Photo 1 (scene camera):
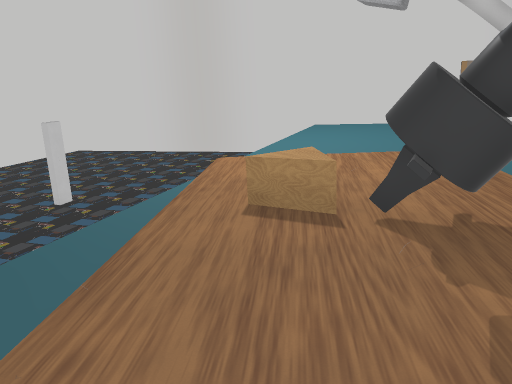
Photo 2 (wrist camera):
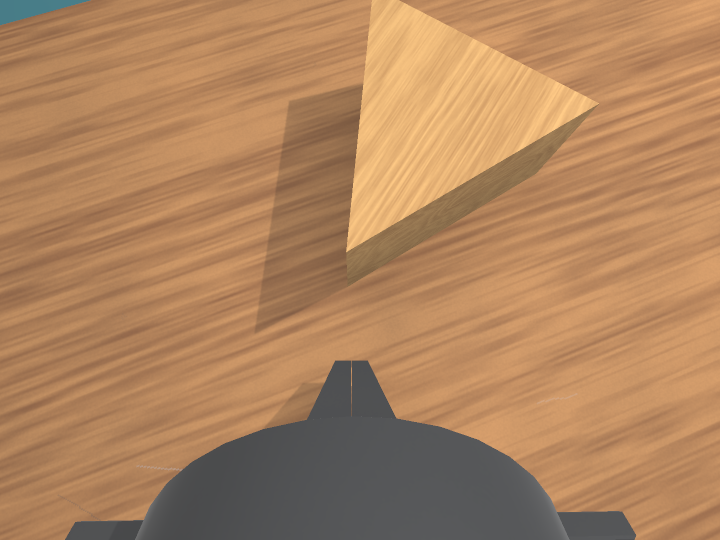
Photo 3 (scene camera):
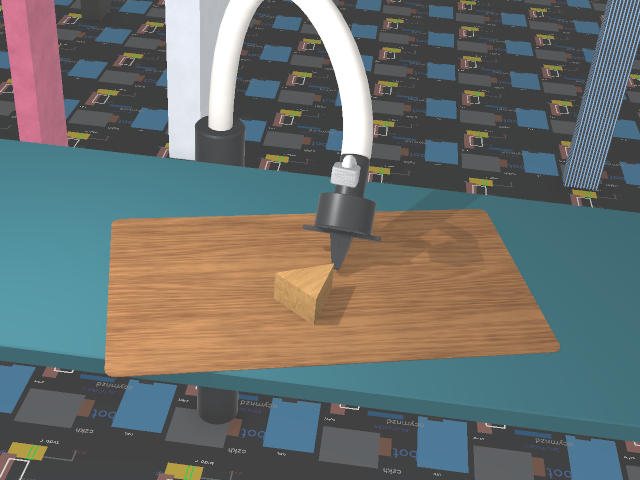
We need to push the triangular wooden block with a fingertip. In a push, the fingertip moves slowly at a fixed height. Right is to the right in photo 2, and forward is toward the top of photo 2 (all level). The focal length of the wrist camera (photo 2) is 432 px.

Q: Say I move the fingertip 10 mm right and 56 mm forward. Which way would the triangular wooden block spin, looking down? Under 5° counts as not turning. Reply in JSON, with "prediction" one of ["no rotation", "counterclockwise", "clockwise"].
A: {"prediction": "clockwise"}
